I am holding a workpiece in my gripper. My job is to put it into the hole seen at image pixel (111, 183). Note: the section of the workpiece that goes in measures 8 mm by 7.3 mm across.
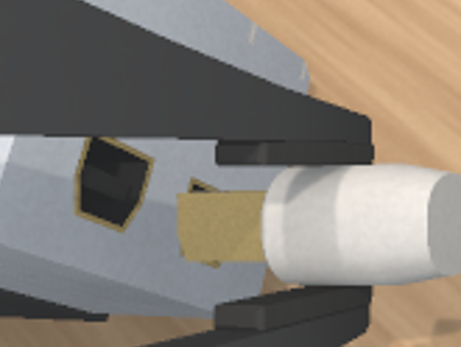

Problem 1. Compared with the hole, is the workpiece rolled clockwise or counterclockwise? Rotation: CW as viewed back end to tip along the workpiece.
counterclockwise
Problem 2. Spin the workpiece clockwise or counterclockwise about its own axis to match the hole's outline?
clockwise
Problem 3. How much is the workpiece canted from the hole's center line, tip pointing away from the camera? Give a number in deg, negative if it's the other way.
3
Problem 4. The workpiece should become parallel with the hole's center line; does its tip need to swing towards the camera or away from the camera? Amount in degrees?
3° towards
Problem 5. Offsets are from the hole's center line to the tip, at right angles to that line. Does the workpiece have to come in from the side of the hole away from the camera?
Yes
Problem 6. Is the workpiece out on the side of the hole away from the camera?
Yes
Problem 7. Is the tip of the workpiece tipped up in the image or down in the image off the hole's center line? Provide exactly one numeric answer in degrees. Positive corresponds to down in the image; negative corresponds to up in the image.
1
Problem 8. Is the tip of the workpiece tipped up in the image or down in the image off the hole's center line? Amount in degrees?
1° down
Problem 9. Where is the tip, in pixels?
(203, 225)
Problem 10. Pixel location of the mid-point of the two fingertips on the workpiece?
(353, 222)
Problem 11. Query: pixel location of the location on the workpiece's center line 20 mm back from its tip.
(363, 224)
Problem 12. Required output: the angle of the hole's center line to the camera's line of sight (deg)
48
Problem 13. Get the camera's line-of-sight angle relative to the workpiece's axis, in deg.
48
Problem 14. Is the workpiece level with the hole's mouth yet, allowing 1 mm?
no
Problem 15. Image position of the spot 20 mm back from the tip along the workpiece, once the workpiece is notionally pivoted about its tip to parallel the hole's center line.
(369, 229)
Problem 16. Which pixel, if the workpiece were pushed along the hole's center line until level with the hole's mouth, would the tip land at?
(151, 223)
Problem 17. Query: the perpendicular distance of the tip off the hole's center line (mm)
7.3
